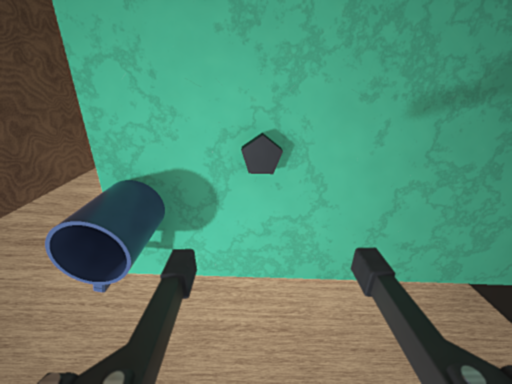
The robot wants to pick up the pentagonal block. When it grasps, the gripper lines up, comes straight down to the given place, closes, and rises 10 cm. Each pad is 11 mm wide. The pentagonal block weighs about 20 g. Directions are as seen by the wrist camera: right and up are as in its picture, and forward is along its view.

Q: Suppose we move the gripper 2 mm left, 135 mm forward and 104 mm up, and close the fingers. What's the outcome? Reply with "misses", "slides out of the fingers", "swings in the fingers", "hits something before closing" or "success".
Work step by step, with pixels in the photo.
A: Open fingertips: (228, 122) and (296, 122)
Their height above the table: 6 mm
Way in: clear.
Between the pads: nothing. They close 6 mm to the side of it.
Answer: misses
